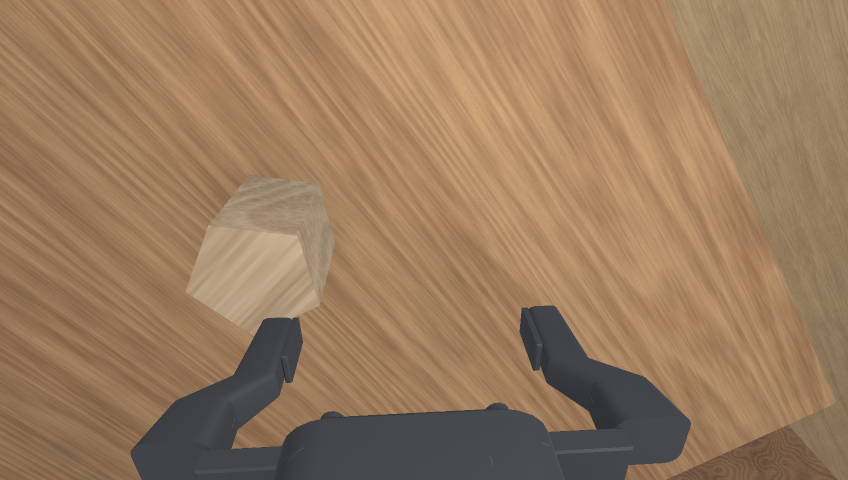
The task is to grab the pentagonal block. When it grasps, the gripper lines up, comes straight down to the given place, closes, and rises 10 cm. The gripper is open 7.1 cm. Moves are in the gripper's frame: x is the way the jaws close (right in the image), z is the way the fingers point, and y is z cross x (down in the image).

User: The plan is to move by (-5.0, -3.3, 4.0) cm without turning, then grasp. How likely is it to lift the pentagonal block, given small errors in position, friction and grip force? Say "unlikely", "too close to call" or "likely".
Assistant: too close to call
